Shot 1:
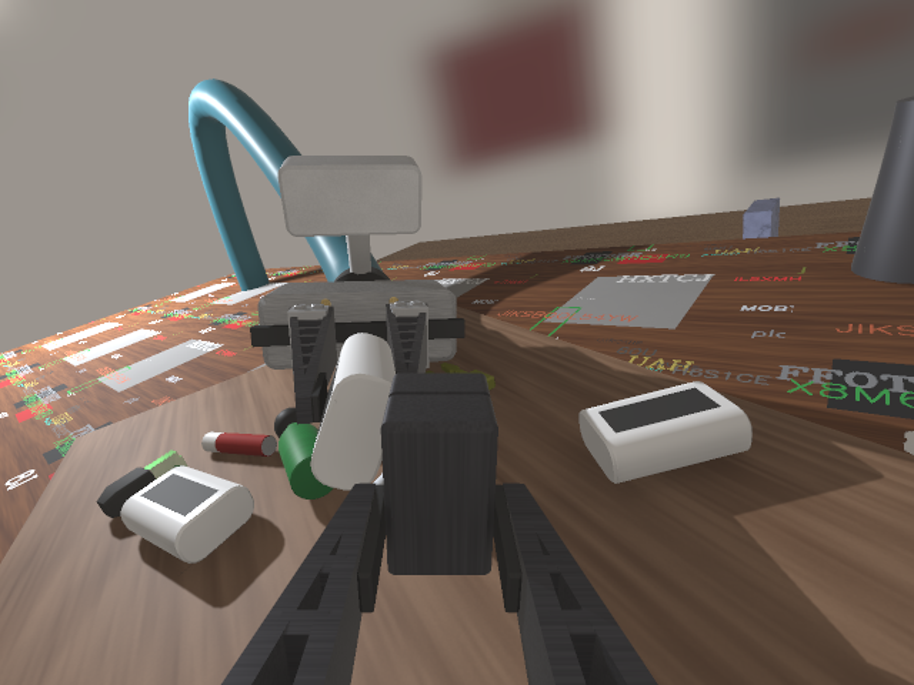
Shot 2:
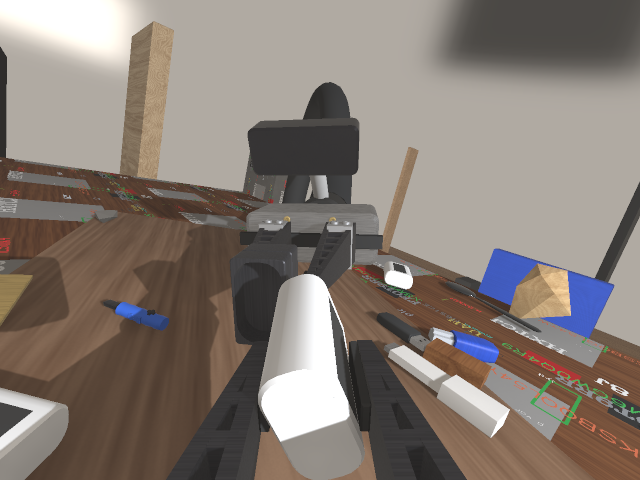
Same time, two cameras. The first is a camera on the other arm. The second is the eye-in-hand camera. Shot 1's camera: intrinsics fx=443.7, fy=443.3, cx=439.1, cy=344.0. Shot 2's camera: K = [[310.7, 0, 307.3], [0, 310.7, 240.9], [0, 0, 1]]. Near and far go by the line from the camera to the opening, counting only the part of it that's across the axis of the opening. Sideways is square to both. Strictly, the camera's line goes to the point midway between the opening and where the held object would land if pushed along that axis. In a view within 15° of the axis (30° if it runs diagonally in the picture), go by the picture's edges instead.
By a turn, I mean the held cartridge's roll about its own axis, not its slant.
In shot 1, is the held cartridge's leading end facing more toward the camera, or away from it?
toward
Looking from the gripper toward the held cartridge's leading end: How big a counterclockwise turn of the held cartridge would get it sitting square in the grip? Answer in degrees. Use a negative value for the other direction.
-20
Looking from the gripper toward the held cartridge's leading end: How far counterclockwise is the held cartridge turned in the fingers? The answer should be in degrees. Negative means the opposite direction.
20
